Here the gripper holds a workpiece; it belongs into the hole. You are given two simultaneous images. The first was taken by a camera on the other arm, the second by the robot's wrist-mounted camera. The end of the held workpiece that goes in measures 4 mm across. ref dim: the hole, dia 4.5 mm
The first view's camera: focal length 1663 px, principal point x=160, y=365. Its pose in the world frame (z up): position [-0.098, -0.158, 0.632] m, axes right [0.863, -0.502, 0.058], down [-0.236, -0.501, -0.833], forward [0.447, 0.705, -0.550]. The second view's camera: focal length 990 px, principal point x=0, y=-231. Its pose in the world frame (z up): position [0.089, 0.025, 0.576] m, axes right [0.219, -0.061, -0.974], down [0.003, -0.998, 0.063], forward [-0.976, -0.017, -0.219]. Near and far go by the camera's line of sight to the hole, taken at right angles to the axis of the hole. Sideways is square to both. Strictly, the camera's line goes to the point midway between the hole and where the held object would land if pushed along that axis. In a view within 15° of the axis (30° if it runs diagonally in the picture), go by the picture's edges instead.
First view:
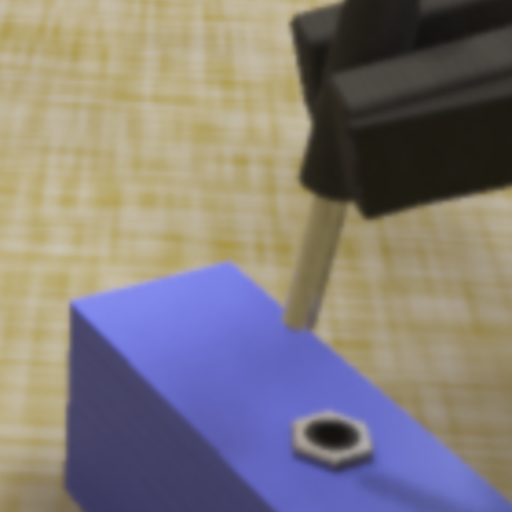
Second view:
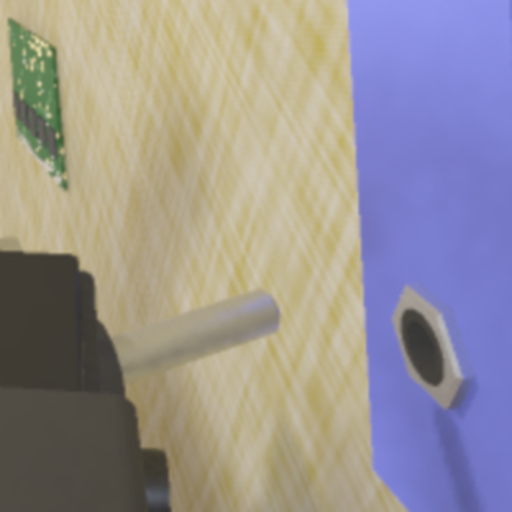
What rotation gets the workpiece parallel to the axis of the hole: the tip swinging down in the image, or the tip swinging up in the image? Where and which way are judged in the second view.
Down

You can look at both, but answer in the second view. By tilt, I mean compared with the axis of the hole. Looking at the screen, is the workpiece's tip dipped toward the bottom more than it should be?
No

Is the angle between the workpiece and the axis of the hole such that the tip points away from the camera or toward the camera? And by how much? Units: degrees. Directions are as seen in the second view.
Away, 5°

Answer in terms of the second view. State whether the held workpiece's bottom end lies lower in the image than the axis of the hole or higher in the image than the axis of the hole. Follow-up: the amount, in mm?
Higher, 6 mm

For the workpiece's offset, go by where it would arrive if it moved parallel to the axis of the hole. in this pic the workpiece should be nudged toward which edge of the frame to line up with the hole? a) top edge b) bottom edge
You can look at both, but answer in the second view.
b

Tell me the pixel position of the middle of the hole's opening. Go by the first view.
x=332, y=434

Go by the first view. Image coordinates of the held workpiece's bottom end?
x=297, y=326

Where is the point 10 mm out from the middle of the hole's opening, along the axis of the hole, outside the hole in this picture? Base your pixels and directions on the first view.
x=342, y=363

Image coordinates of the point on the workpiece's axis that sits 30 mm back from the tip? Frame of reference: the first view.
x=361, y=82

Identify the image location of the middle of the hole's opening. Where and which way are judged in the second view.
x=422, y=346

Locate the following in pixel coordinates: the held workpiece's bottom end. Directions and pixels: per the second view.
x=271, y=309

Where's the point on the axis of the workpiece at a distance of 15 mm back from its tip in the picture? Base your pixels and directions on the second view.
x=134, y=354

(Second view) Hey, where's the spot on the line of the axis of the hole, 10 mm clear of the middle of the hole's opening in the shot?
x=329, y=366

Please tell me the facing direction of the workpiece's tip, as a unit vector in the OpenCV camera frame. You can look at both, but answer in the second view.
[0.94, -0.10, 0.33]

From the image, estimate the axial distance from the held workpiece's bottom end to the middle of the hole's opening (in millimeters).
14 mm

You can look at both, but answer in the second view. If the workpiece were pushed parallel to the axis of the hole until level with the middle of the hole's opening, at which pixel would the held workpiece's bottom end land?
x=395, y=284

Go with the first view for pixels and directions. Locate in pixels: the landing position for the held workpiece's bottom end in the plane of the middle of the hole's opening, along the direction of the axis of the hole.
x=285, y=424
